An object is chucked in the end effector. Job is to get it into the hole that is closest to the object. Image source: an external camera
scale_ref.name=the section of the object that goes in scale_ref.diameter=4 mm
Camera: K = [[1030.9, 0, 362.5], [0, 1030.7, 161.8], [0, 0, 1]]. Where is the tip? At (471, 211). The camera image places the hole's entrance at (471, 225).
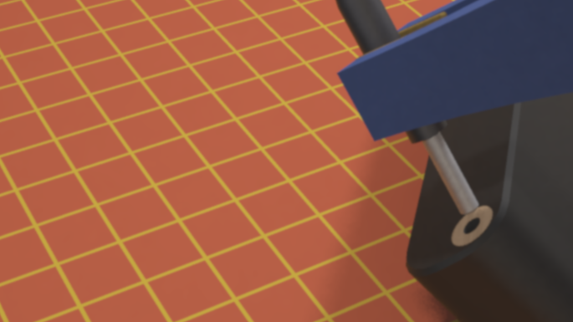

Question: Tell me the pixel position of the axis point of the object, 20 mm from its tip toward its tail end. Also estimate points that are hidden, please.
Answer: (424, 124)
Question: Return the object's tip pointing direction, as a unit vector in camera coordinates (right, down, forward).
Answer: [0.48, 0.86, 0.19]
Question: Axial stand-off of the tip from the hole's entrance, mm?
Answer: 3 mm
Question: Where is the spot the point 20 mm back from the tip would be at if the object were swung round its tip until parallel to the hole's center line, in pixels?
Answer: (406, 144)
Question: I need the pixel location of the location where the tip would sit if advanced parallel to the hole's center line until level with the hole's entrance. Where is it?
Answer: (481, 221)
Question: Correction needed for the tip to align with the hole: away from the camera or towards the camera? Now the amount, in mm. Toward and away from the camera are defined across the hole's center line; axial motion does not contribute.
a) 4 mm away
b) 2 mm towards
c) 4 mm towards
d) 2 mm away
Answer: d
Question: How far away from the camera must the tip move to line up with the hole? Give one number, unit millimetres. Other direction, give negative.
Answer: 2
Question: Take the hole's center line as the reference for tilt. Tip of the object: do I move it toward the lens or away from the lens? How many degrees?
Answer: Away from the lens, 11°
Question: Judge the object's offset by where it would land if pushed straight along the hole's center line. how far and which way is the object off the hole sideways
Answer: 2 mm right
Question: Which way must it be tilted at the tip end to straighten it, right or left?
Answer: right
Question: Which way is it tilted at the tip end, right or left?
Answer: left
